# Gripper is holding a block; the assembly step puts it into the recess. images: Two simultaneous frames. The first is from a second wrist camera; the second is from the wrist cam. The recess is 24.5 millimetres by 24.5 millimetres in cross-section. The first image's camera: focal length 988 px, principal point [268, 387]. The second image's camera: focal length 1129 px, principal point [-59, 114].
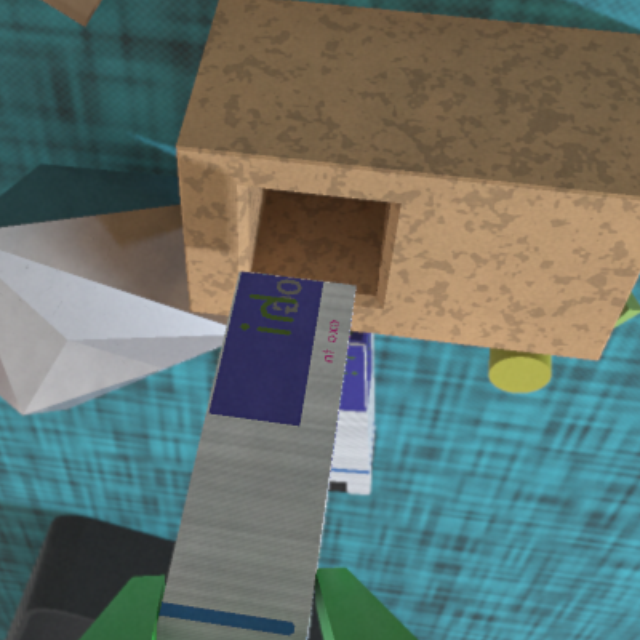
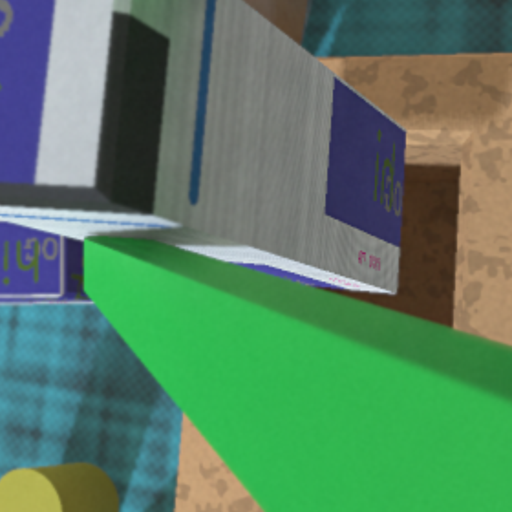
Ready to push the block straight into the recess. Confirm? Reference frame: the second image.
Yes. It's lined up and straight, so guide it straight in.
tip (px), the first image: [296, 311]
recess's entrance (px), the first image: [314, 250]
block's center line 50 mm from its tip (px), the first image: [247, 579]
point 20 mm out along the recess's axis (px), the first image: [300, 337]
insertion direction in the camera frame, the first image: [0.14, -0.81, 0.57]
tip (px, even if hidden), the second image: [320, 207]
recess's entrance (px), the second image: [354, 232]
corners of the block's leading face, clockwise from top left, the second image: [256, 135], [400, 138], [391, 286], [245, 272]
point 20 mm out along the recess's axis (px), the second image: [305, 213]
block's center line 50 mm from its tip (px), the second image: [143, 125]
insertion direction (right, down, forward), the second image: [0.58, 0.20, 0.79]
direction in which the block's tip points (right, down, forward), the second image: [0.58, 0.21, 0.79]
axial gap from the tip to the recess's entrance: 14.5 mm
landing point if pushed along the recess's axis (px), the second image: [355, 221]
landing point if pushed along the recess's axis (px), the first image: [306, 249]
